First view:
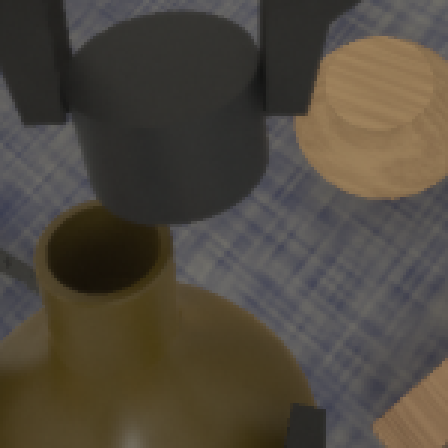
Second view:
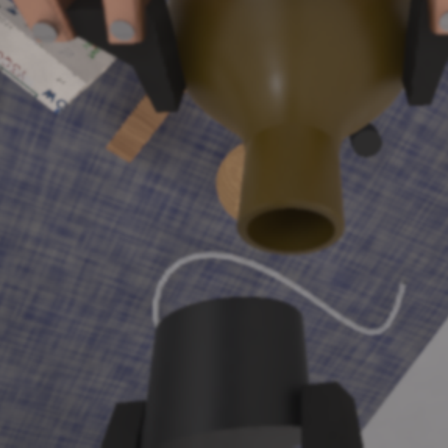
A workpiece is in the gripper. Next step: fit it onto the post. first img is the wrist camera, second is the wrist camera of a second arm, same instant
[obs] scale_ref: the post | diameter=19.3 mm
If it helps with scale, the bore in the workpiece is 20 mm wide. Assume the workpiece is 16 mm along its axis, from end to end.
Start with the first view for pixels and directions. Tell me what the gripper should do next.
Tilt the workpiece's back end 5° right and 3° towards the camera, pivoting on its leading end. Move the workpiece 11 mm left and 1 mm towards the camera. Then push it straight on.

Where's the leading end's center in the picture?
[178, 160]

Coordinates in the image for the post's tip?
[103, 247]

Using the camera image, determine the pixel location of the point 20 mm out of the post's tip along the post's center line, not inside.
[86, 139]

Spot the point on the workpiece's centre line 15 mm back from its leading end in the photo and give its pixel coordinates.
[160, 67]

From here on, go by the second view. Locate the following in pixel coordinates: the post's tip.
[290, 231]

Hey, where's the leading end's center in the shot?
[231, 325]

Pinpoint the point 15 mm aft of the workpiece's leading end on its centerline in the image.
[229, 441]

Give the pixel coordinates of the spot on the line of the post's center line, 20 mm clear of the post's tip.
[288, 361]

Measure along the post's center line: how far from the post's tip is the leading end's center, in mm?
13 mm

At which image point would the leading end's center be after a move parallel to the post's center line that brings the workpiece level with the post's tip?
[239, 247]

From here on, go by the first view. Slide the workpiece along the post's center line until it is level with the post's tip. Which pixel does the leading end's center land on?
[183, 229]

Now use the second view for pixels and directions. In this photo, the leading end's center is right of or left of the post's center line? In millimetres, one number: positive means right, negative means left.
-9

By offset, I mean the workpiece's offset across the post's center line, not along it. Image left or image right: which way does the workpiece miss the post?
Image left
